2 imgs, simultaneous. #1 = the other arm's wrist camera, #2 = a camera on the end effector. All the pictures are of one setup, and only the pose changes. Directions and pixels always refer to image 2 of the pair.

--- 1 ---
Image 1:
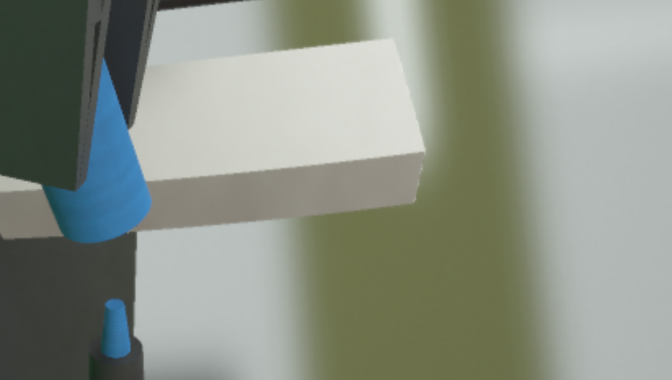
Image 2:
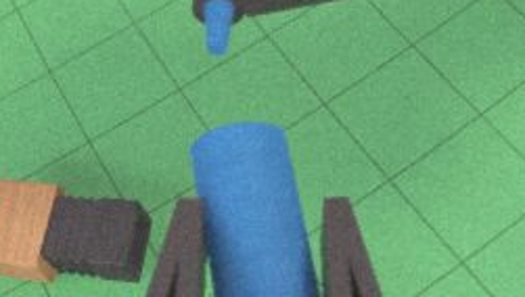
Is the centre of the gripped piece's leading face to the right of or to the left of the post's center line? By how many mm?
3.9 mm right

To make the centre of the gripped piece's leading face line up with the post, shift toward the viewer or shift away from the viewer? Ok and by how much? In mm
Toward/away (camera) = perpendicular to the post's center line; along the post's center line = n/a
0.3 mm away

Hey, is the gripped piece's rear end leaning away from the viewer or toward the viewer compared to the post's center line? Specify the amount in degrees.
13° away

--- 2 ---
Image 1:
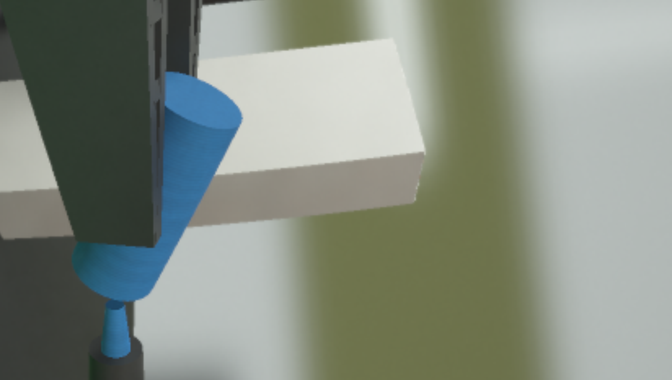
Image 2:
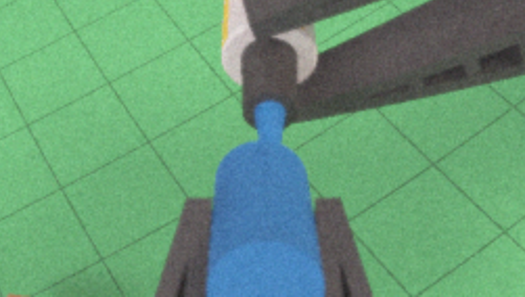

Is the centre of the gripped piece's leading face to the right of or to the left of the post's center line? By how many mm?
1.5 mm left

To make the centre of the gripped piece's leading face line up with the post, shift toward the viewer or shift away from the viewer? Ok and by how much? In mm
0.8 mm toward

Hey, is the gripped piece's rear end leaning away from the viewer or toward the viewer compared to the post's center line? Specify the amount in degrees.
23° toward

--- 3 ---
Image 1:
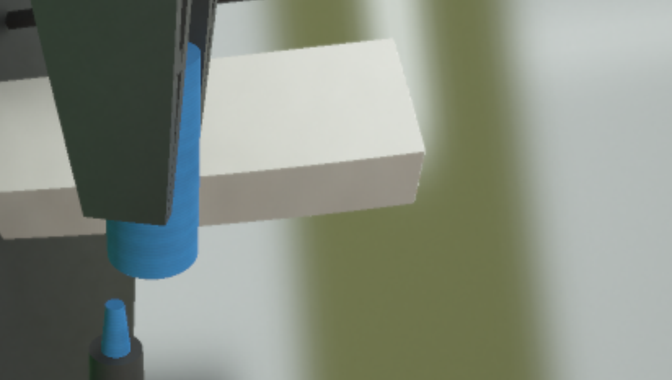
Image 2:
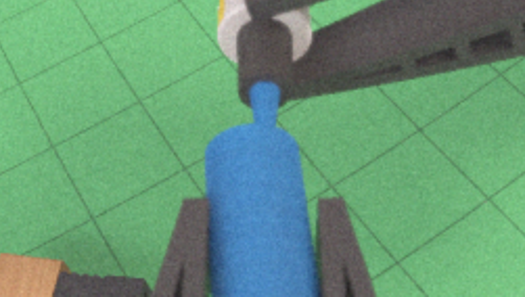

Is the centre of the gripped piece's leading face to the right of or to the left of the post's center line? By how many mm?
2.2 mm left

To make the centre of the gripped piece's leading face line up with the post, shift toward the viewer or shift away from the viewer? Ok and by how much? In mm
6.1 mm away

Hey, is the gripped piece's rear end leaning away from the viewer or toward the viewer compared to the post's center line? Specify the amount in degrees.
0°

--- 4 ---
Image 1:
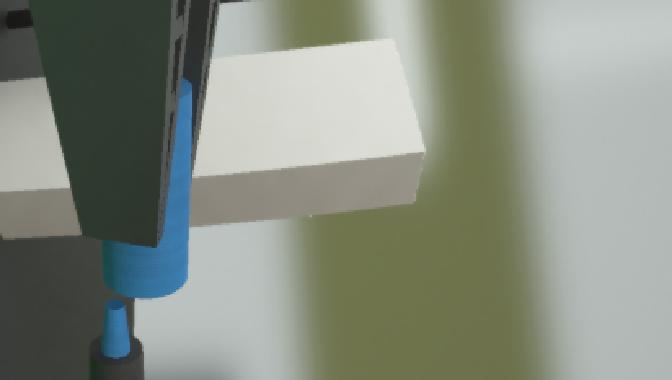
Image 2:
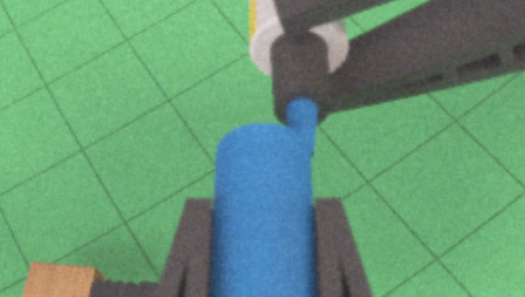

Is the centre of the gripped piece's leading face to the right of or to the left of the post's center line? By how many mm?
6.6 mm left

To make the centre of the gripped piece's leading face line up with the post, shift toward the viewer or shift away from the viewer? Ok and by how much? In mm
3.6 mm away

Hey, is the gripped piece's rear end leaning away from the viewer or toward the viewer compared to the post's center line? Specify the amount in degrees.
0°

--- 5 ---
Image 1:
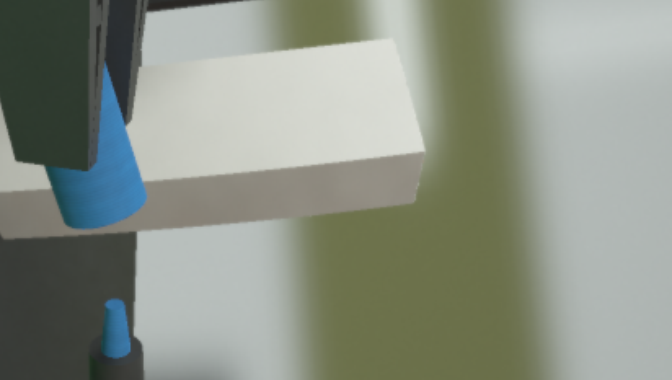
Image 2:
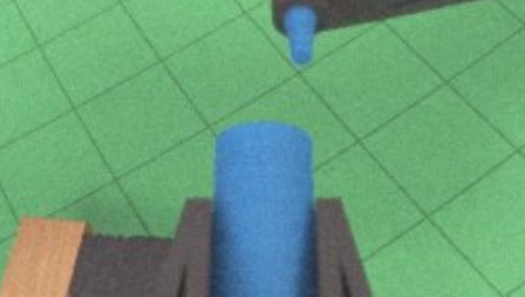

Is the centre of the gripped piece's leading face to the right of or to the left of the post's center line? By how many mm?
6.6 mm left

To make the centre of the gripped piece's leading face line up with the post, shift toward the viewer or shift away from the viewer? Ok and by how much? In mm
3.3 mm toward

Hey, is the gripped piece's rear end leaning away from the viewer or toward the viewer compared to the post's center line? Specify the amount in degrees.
17° away
